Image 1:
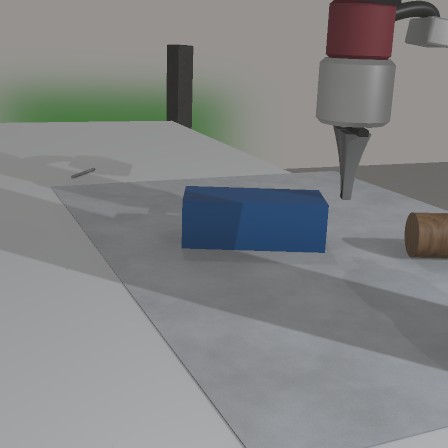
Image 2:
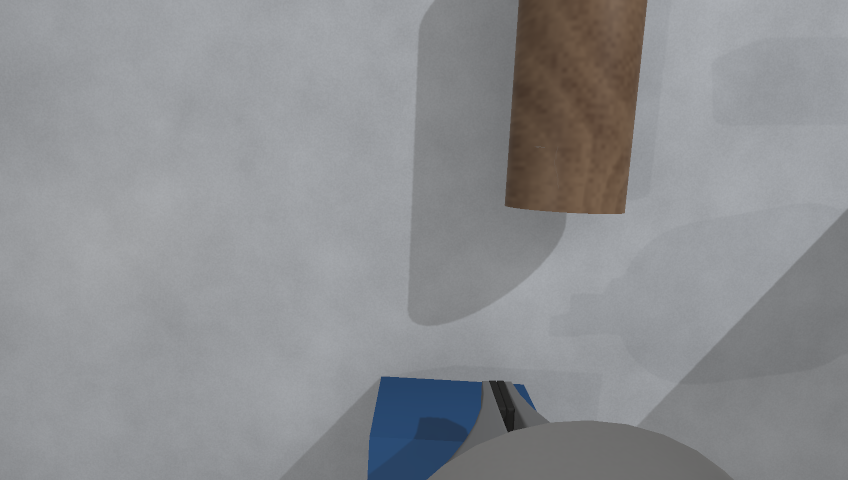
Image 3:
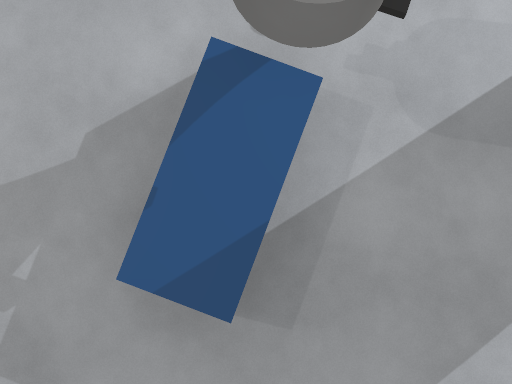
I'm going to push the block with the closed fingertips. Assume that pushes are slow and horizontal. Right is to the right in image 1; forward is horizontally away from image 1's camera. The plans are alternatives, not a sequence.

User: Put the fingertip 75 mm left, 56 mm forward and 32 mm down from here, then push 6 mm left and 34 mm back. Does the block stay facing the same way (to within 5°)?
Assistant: Yes

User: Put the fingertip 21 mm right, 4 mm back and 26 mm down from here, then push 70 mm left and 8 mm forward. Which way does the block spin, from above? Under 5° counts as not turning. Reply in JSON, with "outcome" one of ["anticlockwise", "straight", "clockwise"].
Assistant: {"outcome": "straight"}

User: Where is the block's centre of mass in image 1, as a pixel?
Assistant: (252, 218)

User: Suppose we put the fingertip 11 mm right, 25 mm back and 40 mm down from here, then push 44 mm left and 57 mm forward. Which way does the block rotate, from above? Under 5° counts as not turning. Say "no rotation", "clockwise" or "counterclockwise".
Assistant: counterclockwise

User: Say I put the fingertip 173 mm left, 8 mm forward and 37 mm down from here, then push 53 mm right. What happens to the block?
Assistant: It slides along with almost no turn.

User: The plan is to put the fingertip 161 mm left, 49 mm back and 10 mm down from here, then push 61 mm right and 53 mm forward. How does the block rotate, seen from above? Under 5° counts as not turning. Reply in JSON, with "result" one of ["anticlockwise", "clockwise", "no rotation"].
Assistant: {"result": "clockwise"}

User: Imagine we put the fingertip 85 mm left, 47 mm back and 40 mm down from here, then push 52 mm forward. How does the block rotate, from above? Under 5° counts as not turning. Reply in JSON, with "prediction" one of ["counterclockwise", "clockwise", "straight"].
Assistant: {"prediction": "straight"}

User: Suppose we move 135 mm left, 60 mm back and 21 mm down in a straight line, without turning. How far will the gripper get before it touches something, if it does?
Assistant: About 16 mm

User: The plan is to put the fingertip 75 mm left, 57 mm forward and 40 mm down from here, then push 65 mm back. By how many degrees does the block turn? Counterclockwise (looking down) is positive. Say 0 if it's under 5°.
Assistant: -26

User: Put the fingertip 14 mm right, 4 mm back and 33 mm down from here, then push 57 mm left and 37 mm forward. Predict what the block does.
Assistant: It slides, and turns counterclockwise by about 15° (seen from above).

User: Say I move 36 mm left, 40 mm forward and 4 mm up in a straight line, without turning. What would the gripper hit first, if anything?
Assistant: Nothing

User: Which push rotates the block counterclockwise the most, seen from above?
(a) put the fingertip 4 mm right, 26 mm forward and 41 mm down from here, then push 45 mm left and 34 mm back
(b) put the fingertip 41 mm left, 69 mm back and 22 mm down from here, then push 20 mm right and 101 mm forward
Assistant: (b)

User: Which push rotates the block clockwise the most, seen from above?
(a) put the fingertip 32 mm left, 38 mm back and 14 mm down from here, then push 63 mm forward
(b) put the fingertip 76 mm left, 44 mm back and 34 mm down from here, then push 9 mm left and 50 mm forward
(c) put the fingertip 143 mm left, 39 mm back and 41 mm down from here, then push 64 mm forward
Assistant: (c)

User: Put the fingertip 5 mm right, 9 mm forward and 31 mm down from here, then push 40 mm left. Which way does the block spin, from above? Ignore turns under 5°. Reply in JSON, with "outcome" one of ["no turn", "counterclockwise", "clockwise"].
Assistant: {"outcome": "no turn"}
